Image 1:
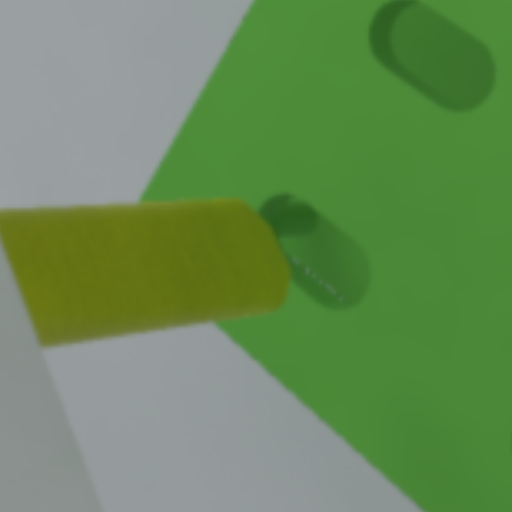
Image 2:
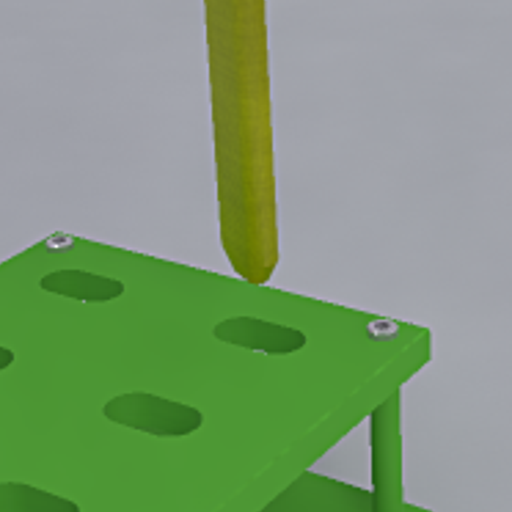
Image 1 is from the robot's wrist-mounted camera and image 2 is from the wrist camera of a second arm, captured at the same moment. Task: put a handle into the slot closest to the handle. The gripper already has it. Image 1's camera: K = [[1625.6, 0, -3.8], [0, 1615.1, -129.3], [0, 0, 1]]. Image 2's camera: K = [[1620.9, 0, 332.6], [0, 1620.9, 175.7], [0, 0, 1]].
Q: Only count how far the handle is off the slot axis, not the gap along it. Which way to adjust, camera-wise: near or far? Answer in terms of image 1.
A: Far.
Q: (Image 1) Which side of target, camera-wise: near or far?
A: Near.
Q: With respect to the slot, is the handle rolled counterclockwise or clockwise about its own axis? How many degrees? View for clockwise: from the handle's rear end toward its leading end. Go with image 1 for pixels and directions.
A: Clockwise, 27°
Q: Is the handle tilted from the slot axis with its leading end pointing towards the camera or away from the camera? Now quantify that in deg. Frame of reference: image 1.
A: 0°
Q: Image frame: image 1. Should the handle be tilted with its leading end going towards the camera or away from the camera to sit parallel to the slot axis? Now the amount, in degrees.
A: 0°
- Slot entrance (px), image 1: (310, 251)
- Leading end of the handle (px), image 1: (268, 253)
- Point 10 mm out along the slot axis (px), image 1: (268, 255)
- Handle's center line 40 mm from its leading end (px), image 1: (50, 274)
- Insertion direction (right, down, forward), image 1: [0.62, 0.13, 0.77]
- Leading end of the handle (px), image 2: (251, 274)
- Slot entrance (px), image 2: (259, 335)
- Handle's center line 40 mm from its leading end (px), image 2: (236, 30)
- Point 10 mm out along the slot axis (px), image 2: (255, 279)
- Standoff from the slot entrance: 11 mm
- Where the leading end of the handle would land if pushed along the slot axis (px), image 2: (255, 336)
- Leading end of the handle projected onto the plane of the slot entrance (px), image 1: (315, 247)
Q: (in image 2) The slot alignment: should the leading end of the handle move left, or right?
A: Right
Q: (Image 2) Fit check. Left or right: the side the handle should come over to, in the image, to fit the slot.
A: Right
